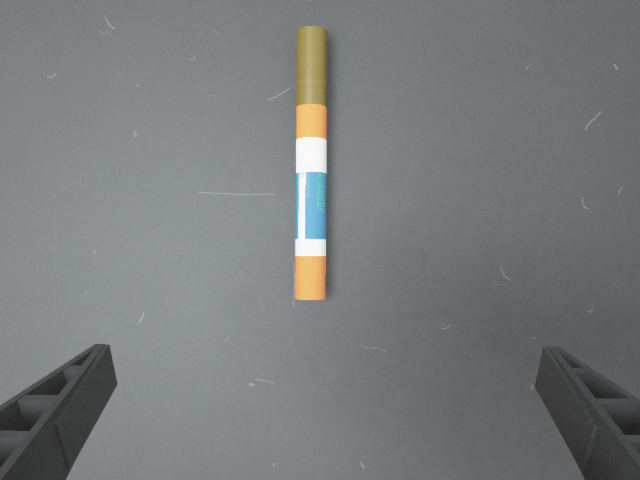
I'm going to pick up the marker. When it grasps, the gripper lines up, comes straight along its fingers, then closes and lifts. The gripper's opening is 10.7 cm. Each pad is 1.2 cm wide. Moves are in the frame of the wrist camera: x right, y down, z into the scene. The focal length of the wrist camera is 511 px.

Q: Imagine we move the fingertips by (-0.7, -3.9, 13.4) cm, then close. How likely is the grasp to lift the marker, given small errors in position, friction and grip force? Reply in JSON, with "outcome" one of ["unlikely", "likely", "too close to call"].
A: {"outcome": "too close to call"}
